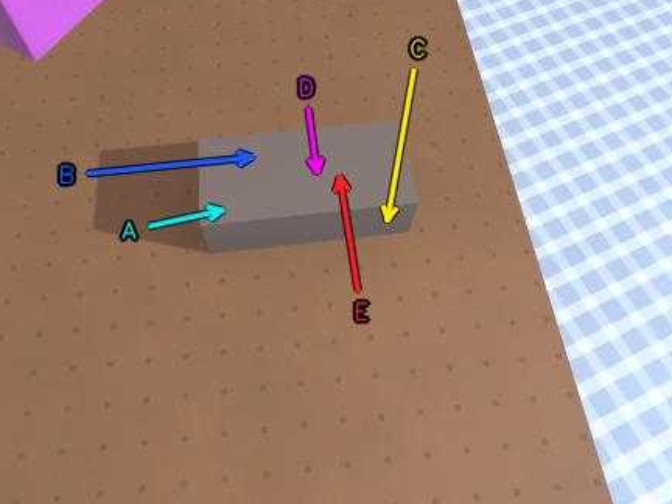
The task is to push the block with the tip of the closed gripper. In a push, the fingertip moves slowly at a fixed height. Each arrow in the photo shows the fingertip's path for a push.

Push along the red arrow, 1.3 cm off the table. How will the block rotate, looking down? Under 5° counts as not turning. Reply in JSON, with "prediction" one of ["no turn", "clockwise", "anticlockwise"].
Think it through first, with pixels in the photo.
The push goes from [357, 290] to [339, 177].
In the photo, it goes mostly up.
The center of mass is at [305, 186].
The push's line passes right of the center of mass.
Pushing up, right of the center of mass, turns it counterclockwise.
Answer: {"prediction": "anticlockwise"}
